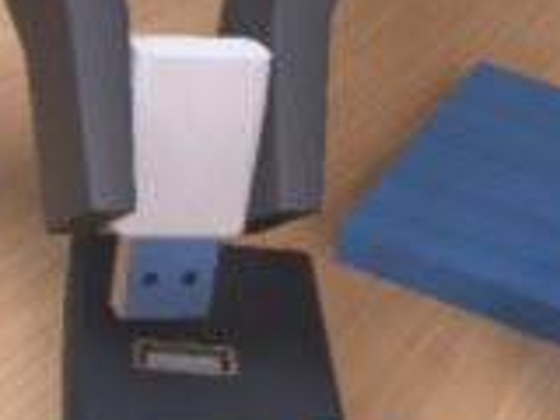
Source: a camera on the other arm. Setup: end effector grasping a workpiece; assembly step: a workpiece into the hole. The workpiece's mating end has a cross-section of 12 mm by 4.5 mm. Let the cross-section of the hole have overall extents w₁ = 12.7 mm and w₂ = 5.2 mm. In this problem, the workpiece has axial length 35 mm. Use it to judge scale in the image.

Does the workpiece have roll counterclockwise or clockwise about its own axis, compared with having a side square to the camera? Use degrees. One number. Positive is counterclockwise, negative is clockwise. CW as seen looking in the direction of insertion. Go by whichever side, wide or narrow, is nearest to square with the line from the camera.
20.5
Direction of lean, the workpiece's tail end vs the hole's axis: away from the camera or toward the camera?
Away
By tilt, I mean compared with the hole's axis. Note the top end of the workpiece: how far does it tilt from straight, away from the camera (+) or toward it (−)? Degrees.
9.6°
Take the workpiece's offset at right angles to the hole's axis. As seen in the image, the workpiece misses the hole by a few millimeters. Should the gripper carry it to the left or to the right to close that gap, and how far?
To the right, 5 mm
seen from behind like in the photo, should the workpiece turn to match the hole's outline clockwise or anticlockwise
clockwise
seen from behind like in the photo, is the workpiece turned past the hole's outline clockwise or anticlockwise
anticlockwise
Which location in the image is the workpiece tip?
(158, 310)
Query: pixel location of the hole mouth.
(185, 358)
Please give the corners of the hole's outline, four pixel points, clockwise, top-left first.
(137, 342), (231, 350), (233, 374), (138, 366)
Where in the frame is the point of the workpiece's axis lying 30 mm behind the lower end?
(192, 85)
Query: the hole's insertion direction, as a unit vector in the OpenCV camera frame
[-0.09, 0.75, 0.66]
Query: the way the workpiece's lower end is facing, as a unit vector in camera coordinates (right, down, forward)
[-0.10, 0.85, 0.52]
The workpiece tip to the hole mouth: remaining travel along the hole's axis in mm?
7 mm
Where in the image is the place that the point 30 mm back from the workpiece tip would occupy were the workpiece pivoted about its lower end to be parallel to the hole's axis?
(195, 102)
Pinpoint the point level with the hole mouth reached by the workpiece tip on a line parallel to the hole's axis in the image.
(151, 353)
